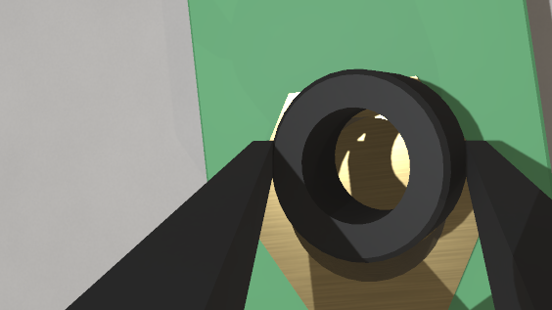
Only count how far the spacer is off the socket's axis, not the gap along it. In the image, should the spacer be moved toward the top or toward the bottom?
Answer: Bottom
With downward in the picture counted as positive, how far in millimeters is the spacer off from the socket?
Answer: -8.8 mm
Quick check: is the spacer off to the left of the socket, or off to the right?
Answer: It's off to the right.
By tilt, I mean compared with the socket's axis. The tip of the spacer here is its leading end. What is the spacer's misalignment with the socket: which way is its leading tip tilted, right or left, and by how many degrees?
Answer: Right, 10 degrees
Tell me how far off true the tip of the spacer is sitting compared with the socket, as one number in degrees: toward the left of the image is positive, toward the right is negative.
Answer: -10°
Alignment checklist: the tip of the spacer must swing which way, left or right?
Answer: left
